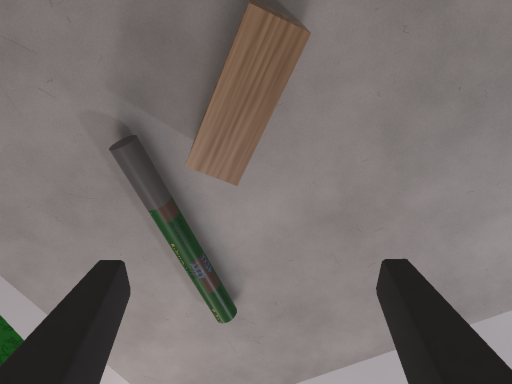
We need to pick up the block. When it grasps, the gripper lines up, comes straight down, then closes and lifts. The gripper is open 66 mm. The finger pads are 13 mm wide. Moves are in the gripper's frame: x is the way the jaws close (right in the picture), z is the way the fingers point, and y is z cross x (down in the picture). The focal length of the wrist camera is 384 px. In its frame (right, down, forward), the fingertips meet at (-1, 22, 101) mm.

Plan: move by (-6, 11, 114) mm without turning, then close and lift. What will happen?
It's held firmly, and lifts cleanly.

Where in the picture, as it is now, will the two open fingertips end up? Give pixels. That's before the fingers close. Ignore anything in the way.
(179, 142) and (303, 142)

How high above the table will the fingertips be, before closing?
8 mm
